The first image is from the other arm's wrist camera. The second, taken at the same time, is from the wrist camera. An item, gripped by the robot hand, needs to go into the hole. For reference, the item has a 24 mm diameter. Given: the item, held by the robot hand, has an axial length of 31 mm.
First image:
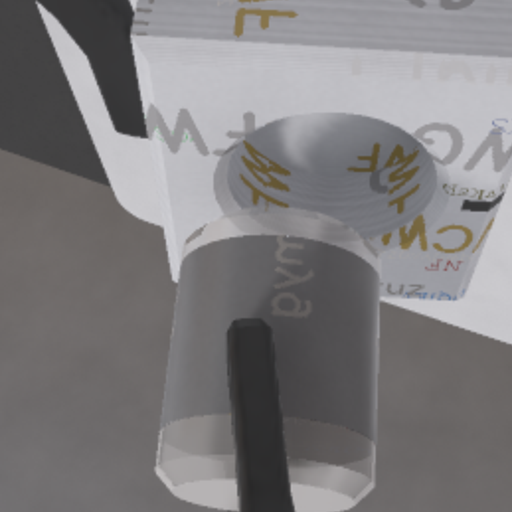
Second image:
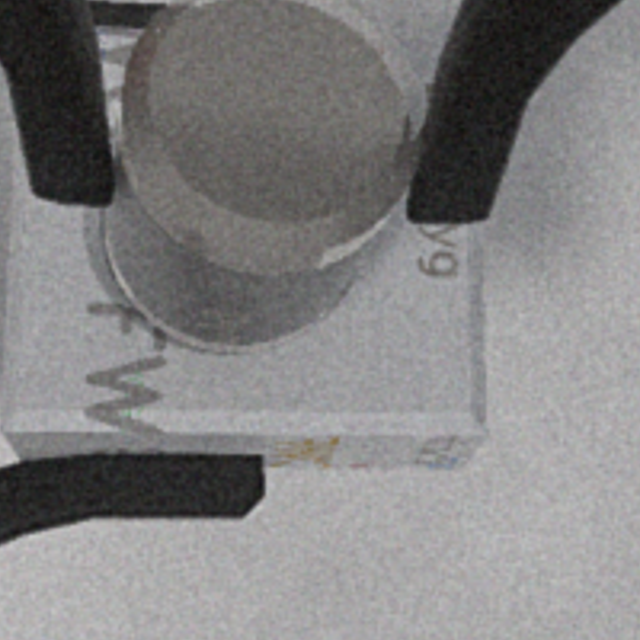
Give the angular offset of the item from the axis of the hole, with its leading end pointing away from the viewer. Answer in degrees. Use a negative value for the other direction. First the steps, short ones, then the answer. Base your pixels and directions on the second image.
Leading end at (227, 239)
30 mm back along its center line: (277, 103)
If it were straight, that would be at (228, 97)
The difference has a component of 4.4 px toward the viewer
At about 12.04 px/mm, that's 4.4 / 12.04 = 0.4 mm
Its tail end leans asin(0.4 / 30) = 1° that way, so its leading end points away from the viewer
So: 1

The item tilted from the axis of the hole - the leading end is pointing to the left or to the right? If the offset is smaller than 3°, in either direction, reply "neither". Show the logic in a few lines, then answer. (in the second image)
Leading end at (227, 239)
30 mm back along its center line: (277, 103)
If it were straight, that would be at (228, 97)
The difference has a component of 49.3 px to the right
At about 12.99 px/mm, that's 49.3 / 12.99 = 3.8 mm
Its tail end leans asin(3.8 / 30) = 7° that way, so its leading end points to the left
So: left

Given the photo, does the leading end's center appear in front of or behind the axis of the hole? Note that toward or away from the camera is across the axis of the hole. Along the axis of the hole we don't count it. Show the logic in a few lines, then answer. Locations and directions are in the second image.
The second image: leading end at (227, 239), hole at (226, 216)
The first image: leading end at (282, 246), hole at (331, 193)
Let g be the gap along the axis, d the offset away from the second image's camera, and s the offset to the right in the second image
s ≈ 0.1 mm
In the second image it looks -2.2 mm out along the axis: 0.37 g + 0.93 d = -2.2
In the first image it looks 6.6 mm out along the axis: 0.8 g + 0.02 d + 0.6 s = 6.6
Solving: g = 8.3 mm, d = -5.7 mm
So: in front

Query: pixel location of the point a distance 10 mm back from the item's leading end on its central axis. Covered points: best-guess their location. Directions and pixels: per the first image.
(277, 322)

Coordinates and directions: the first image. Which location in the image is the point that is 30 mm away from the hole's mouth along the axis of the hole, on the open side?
(323, 412)

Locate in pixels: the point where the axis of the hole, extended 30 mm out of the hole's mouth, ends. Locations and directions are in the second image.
(226, 80)

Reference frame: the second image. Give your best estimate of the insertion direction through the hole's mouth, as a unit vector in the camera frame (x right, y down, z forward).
[0.00, 0.20, 0.98]

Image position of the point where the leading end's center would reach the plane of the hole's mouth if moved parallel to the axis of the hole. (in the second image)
(227, 268)

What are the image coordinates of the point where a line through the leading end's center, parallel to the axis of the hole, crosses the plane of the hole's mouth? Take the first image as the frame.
(286, 191)
